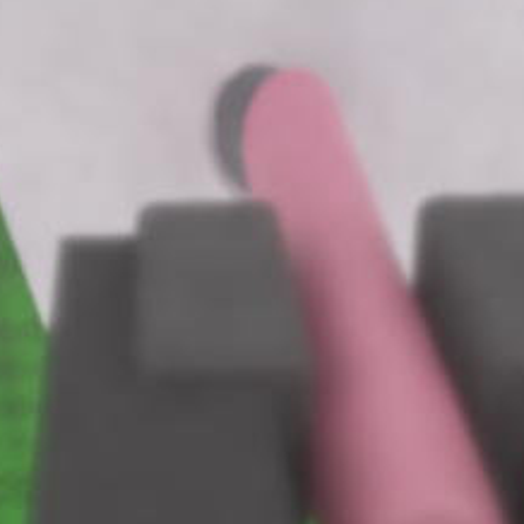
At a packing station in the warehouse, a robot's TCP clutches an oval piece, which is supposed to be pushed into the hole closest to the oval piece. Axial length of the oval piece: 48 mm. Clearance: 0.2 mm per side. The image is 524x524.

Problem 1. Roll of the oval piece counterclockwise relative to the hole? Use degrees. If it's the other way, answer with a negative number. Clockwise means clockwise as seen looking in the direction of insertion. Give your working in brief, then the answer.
Across its leading end, its midline runs from [243, 140] to [342, 137]
Matched to the hole, that would run from [244, 150] to [341, 127]
So it's rolled about 13° clockwise
So: -13
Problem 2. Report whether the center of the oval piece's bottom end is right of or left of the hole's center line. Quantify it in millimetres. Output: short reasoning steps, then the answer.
Leading end at [292, 139], hole at [267, 142]
Gap along the axis ≈ 0.7 mm
Pushed straight in, it lands at [292, 134]
Its miss has a component of 25.6 px right
Scale that way ≈ 14.28 px/mm
Offset = 25.6 / 14.28 = 1.8 mm
So: 1.8 mm right
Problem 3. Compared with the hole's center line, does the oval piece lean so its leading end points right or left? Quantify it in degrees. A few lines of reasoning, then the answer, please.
Leading end at [292, 139]
30 mm back along its center line: [357, 368]
If it were straight, that would be at [303, 415]
The difference has a component of 54.5 px right
At about 20.21 px/mm, that's 54.5 / 20.21 = 2.7 mm
Its rear end leans asin(2.7 / 30) = 5° that way, so its leading end points left
So: 5° left
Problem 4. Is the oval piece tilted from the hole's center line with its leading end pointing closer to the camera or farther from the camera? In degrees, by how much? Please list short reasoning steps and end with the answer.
If it were straight, the oval piece would be seen about 28° from end-on
It's seen about 23° from end-on
Its rear end leans 28 - 23 = 5° closer to the camera, so its leading end points farther from the camera
So: 5° farther
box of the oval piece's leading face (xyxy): [243, 67, 342, 207]
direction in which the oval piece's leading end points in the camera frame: [-0.01, -0.42, 0.91]
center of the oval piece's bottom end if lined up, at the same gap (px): [267, 146]
